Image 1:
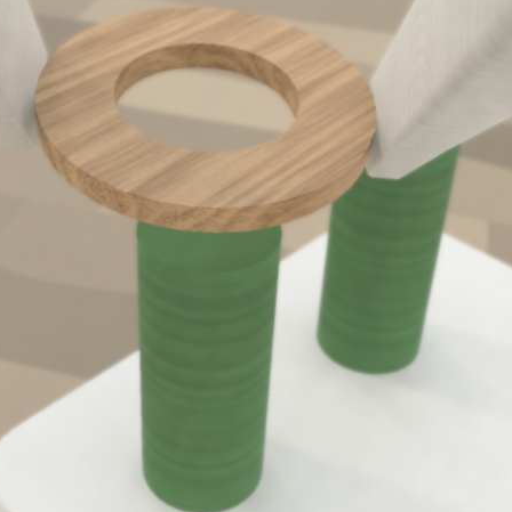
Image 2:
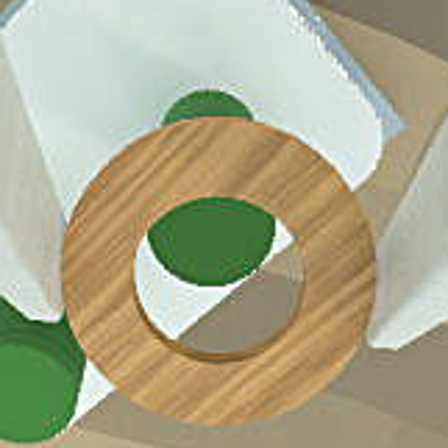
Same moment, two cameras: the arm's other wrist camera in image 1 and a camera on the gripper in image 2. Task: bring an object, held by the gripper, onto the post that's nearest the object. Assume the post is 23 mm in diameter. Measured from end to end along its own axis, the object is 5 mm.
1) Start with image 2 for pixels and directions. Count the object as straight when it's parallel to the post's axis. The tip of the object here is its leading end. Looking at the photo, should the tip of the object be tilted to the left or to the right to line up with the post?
To the left.

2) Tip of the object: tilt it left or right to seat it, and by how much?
Left by 2°

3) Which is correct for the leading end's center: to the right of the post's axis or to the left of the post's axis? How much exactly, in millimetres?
right, 1 mm

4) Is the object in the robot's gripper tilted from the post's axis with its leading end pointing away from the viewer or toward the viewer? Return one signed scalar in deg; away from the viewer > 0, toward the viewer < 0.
8

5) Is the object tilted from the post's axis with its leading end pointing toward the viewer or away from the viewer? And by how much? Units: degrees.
away, 8 deg
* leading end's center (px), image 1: (205, 119)
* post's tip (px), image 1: (209, 228)
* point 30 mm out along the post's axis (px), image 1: (214, 53)
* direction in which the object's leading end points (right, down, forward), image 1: [-0.07, 0.74, 0.67]
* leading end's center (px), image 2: (218, 275)
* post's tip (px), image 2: (211, 228)
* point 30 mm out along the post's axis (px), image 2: (212, 303)
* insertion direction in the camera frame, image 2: [-0.02, -0.51, 0.86]
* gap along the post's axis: 19 mm
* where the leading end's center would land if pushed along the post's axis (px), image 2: (216, 229)
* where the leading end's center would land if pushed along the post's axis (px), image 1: (202, 227)
